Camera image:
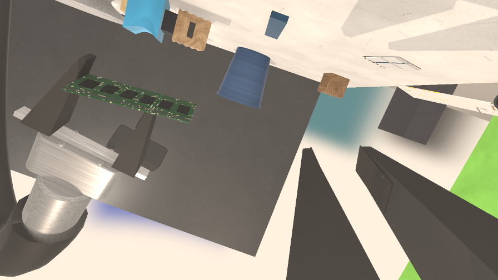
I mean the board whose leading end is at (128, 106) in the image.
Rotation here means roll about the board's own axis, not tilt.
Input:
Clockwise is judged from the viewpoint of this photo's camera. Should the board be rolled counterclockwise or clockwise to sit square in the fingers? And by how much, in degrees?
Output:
Clockwise, 21°

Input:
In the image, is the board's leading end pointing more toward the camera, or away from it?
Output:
Toward
